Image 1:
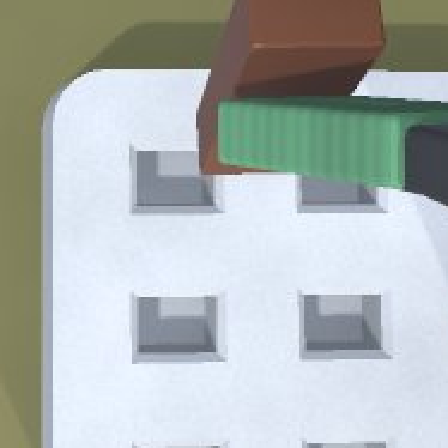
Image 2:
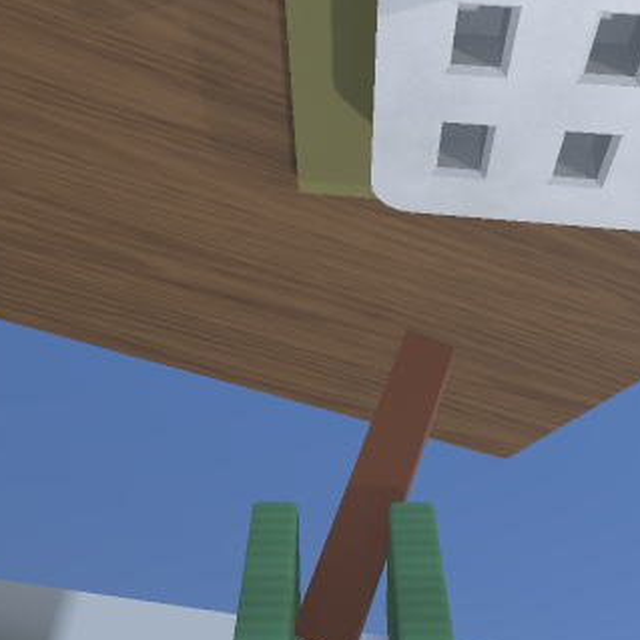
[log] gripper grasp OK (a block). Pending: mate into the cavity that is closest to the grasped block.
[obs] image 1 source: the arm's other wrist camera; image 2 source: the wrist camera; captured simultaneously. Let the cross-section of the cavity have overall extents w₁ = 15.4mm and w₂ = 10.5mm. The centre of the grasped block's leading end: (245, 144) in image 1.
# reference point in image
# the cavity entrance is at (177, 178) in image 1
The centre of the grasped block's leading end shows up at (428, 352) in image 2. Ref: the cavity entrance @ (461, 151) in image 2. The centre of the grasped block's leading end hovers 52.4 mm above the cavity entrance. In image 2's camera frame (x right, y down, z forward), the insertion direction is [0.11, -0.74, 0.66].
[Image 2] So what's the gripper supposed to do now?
Swing the block's tail end 17 degrees right and 5 degrees towards the camera, pivoting on its leading end. Shift the block 6.1 mm right. Then push it straight in.
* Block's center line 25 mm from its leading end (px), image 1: (273, 88)
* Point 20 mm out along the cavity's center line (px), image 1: (200, 180)
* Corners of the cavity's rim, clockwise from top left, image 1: (137, 150), (216, 150), (216, 205), (138, 206)
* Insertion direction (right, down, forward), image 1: [-0.10, 0.12, 0.99]
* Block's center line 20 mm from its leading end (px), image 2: (392, 453)
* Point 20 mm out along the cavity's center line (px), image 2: (461, 219)
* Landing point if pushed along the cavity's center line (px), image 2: (435, 151)
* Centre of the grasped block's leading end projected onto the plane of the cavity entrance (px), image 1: (173, 146)
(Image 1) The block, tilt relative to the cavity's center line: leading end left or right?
Right
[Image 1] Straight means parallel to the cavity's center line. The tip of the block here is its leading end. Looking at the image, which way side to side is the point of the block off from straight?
Right
